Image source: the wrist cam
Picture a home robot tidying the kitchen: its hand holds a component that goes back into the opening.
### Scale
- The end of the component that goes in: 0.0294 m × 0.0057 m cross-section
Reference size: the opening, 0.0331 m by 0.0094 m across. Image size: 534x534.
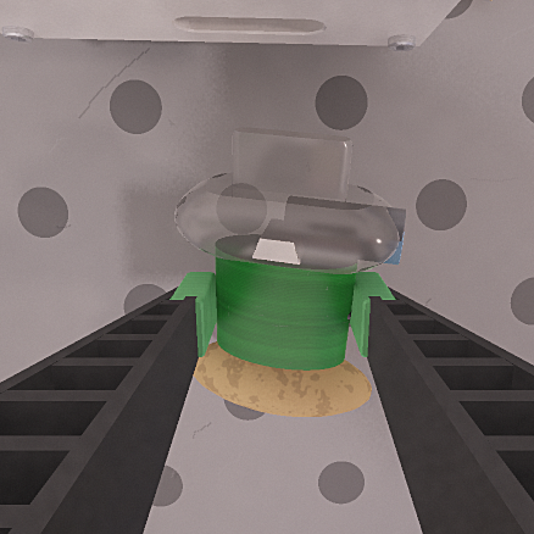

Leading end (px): (291, 134)
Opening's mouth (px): (249, 26)
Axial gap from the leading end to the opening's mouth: 22.2 mm
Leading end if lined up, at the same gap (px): (248, 130)
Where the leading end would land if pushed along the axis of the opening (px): (294, 34)
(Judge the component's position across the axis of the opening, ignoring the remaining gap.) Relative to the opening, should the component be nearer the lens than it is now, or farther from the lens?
Nearer
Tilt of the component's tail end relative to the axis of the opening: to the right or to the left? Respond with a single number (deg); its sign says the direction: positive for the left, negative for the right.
1
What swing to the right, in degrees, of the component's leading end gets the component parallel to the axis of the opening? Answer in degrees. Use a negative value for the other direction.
-1
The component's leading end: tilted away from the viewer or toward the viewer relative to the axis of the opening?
Toward
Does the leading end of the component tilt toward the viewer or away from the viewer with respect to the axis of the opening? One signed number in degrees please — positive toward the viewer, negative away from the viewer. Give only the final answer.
20
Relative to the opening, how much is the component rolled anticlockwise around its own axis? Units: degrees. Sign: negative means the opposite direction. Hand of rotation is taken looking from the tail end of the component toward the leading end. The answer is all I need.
11
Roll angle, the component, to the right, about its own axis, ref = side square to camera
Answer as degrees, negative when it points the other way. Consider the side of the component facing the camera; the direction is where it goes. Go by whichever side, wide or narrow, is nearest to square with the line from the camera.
-10
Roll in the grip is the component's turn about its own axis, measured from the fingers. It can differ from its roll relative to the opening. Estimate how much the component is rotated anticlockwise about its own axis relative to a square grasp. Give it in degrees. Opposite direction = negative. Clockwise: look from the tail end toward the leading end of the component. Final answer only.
11
